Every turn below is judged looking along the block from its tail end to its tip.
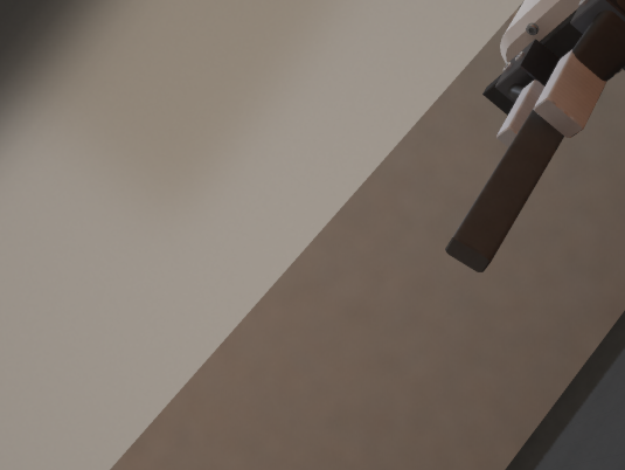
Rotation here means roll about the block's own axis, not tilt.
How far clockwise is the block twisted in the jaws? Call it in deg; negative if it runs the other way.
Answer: 16
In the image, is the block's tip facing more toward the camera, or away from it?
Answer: toward
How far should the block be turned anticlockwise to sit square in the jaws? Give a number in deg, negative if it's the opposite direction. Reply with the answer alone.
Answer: 16
